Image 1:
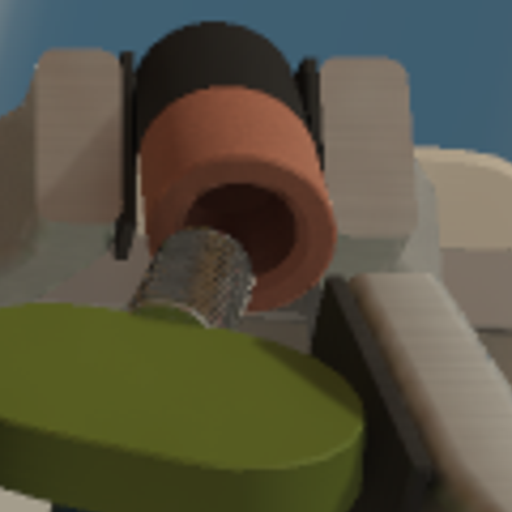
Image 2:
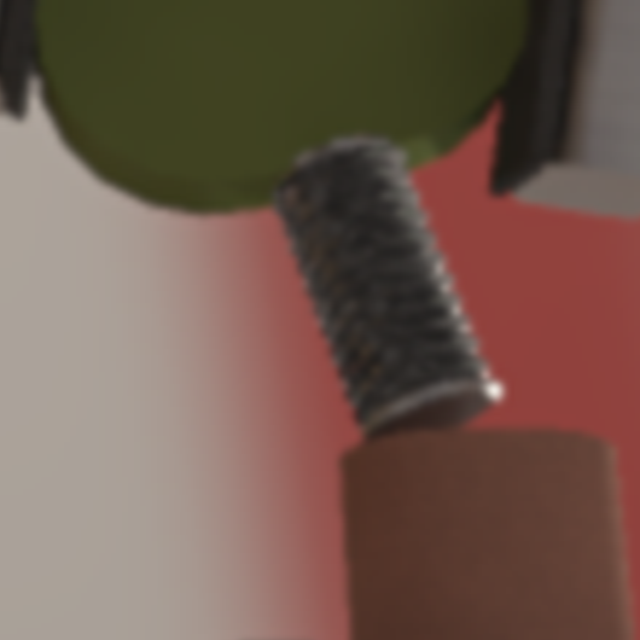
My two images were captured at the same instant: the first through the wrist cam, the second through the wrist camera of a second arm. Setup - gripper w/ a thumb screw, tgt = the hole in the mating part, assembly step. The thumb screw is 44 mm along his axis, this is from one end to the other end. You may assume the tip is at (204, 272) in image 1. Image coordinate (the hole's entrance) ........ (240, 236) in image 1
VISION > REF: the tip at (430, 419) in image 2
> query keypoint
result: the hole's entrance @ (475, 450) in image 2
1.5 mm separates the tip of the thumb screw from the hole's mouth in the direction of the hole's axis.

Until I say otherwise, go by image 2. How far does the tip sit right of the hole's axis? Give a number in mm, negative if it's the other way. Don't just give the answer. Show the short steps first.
Tip at (430, 419), hole at (475, 450)
Gap along the axis ≈ 1.5 mm
Pushed straight in, it lands at (432, 441)
Its miss has a component of 41.6 px left
Scale that way ≈ 15.21 px/mm
Offset = 41.6 / 15.21 = 2.7 mm
Answer: -2.7
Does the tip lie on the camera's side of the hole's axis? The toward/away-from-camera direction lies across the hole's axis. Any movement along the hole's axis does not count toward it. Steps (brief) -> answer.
Image 2: tip at (430, 419), hole at (475, 450)
Image 1: tip at (204, 272), hole at (240, 236)
Let g be the gap along the axis, d the offset away from image 2's camera, and s the offset to the right in image 2
s ≈ -2.7 mm
In image 2 it looks 2.2 mm out along the axis: 0.99 g - 0.17 d = 2.2
In image 1 it looks 2.9 mm out along the axis: 0.53 g - 0.77 d + 0.36 s = 2.9
Solving: g = 1.5 mm, d = -4.0 mm
Answer: yes
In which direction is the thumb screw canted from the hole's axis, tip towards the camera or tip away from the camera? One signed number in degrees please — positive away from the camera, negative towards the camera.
-6
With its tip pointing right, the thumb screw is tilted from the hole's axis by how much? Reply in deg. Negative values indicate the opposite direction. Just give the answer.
+17
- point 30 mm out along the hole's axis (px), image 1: (278, 428)
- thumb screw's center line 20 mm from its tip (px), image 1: (165, 355)
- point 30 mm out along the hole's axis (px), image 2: (441, 33)
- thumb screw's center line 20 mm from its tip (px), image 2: (328, 159)
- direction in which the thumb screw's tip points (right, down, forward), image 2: [0.26, 0.84, -0.48]
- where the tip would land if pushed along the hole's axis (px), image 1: (202, 263)
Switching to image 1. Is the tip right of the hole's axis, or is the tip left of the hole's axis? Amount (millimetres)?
4.1 mm left
